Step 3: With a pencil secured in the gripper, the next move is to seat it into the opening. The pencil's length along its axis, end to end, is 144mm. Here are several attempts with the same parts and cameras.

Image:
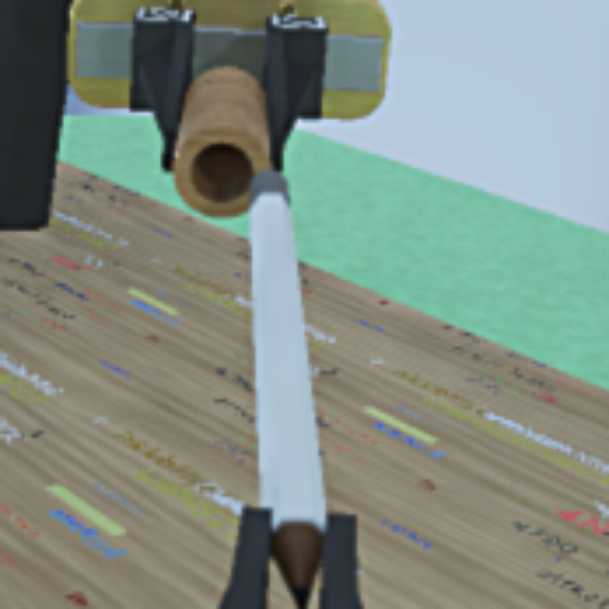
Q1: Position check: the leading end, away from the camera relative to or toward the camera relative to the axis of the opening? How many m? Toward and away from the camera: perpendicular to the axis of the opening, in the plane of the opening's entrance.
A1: 0.0024 m away
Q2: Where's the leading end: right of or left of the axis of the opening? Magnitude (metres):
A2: 0.0103 m right

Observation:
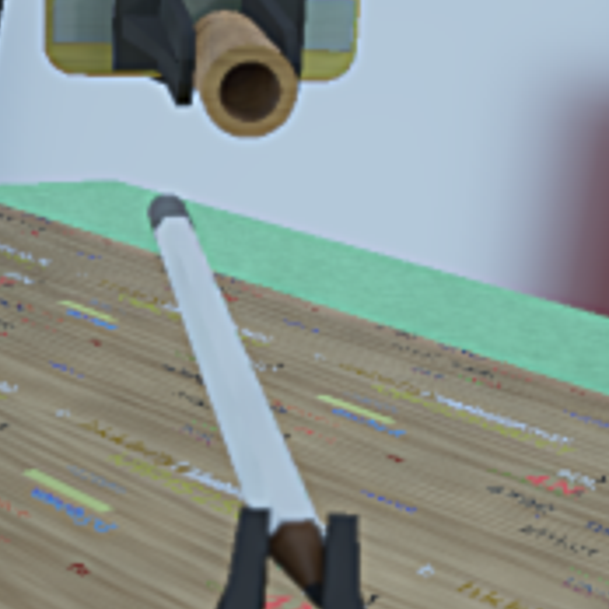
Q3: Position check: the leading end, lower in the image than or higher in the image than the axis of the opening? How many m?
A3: 0.0232 m lower
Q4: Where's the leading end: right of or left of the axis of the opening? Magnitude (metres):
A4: 0.0203 m left

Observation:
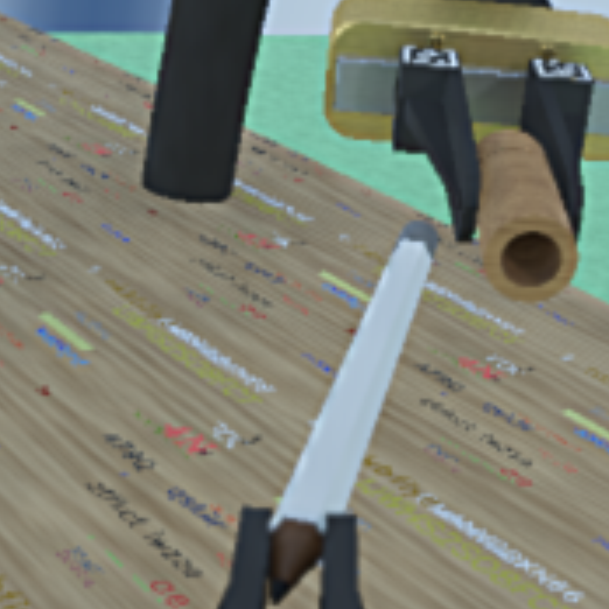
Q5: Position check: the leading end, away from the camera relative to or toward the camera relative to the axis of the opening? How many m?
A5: 0.0106 m toward
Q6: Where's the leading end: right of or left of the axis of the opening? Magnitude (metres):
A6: 0.0234 m left

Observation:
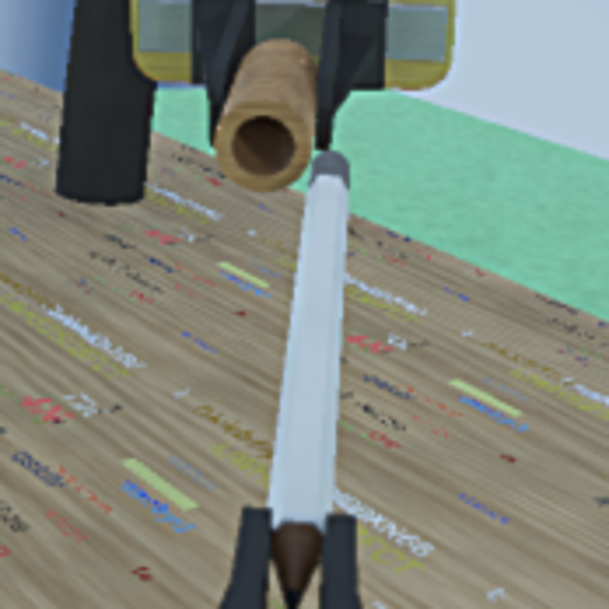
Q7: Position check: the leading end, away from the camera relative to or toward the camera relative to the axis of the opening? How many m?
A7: 0.0018 m away
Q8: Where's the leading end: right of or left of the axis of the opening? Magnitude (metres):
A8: 0.0151 m right

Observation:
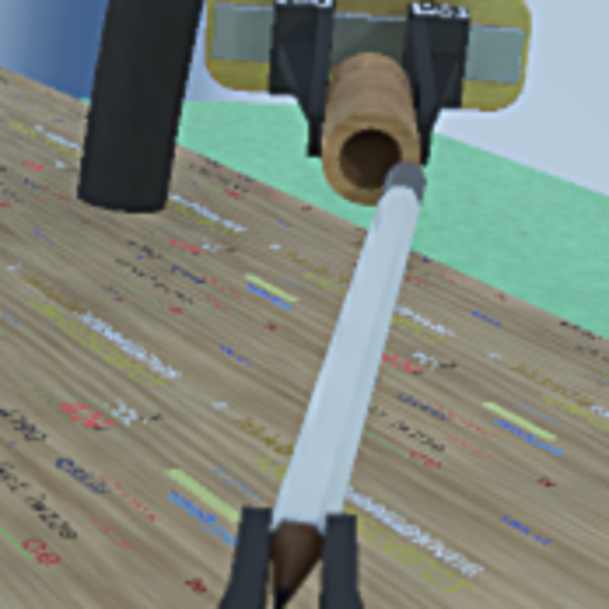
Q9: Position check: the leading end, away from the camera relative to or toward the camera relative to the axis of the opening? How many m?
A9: 0.0049 m away
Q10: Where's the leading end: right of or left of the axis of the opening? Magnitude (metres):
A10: 0.0075 m right

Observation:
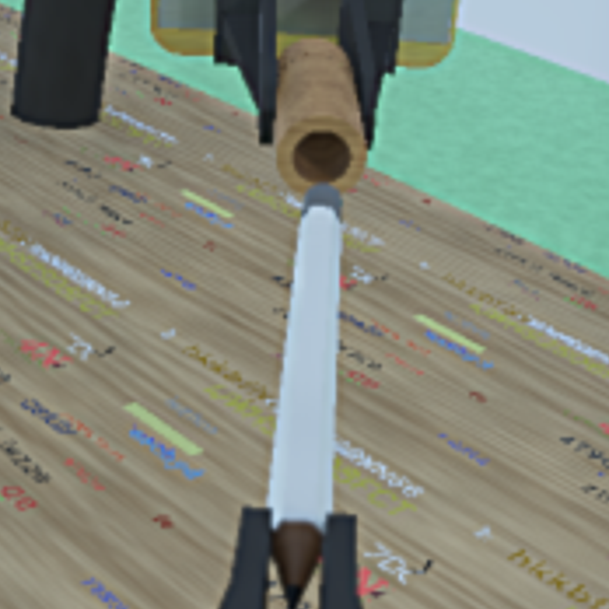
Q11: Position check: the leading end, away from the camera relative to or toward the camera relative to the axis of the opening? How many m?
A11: 0.0002 m toward
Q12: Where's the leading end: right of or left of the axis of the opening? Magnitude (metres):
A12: 0.0008 m left
